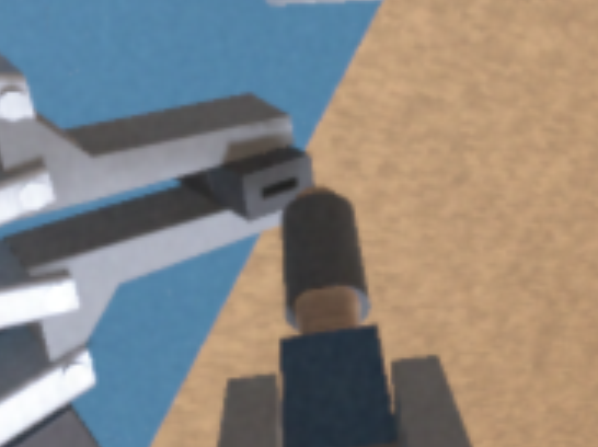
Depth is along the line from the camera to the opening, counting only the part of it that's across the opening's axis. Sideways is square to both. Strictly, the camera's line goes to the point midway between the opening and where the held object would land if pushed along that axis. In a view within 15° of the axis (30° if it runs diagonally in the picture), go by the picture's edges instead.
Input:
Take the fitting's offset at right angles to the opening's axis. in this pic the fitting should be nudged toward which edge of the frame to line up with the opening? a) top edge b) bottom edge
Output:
b

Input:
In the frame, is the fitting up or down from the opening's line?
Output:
It's up from the line in the frame.

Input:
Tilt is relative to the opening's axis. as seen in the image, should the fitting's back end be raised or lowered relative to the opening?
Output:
it should be raised.

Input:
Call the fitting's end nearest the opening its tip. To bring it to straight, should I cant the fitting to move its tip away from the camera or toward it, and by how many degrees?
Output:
Tip toward the camera, 23°
